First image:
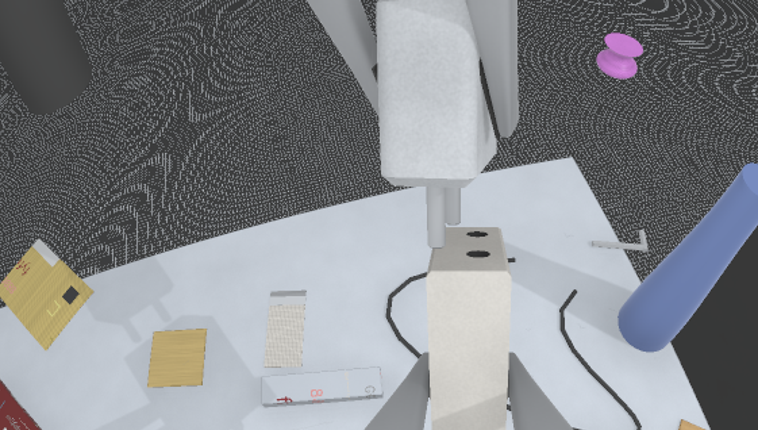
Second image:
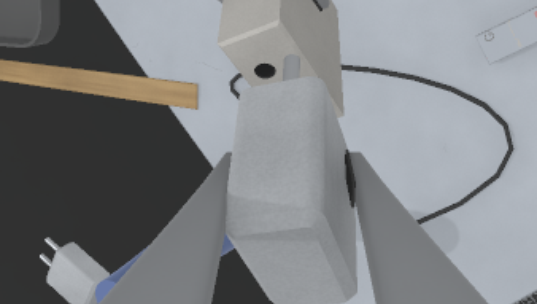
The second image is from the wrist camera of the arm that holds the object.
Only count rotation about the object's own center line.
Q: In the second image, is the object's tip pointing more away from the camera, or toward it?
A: away
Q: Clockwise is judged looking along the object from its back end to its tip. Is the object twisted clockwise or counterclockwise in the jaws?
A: counterclockwise
